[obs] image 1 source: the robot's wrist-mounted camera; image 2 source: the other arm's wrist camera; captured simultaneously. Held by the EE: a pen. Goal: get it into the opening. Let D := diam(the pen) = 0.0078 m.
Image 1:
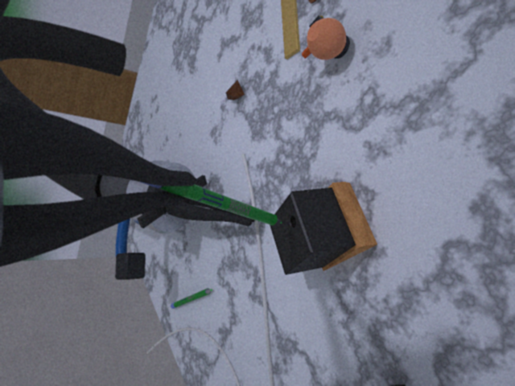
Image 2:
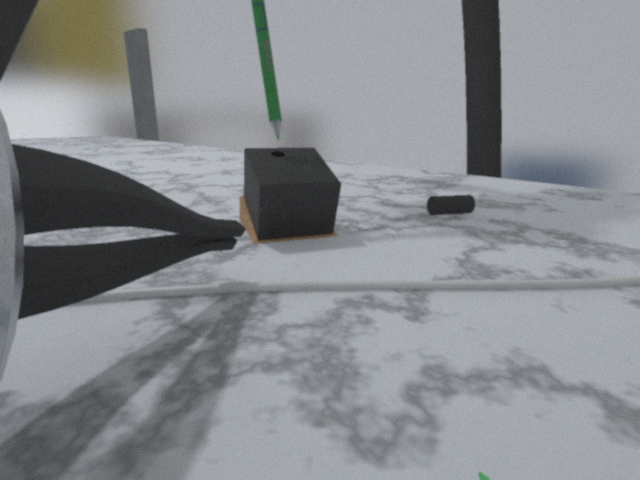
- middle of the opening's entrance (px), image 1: (292,221)
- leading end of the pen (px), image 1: (281,222)
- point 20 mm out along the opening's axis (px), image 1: (267,225)
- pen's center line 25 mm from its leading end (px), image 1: (259,215)
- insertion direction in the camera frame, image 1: [0.92, -0.09, 0.38]
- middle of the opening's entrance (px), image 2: (277,153)
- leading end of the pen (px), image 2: (278,140)
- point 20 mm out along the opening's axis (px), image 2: (279,121)
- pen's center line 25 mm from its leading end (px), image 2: (272,98)
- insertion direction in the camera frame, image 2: [-0.12, 0.81, 0.57]
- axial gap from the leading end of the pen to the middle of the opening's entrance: 8.9 mm
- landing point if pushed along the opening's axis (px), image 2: (277,153)
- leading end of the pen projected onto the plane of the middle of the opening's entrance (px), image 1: (292,221)
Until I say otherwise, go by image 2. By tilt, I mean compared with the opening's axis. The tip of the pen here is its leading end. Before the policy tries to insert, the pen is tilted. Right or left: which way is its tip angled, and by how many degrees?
Right, 12 degrees
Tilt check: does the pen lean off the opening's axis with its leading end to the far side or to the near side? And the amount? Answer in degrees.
near side, 32°
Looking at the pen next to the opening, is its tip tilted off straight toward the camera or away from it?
Its tip is tilted off toward the camera.
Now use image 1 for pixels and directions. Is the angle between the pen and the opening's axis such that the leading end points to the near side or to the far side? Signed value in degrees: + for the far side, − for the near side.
30
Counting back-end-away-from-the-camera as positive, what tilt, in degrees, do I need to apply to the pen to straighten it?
30 degrees
